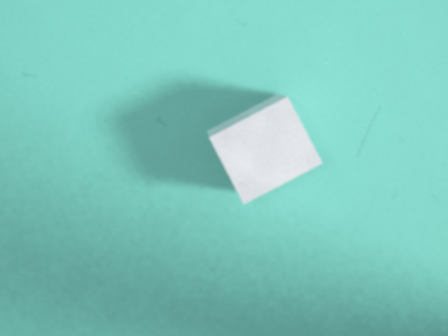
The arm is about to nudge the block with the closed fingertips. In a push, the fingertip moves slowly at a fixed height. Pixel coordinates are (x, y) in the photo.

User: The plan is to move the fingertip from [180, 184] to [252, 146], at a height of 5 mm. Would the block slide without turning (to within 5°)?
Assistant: Yes.

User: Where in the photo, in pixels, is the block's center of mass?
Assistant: [261, 146]

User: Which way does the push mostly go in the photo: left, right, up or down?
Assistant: right
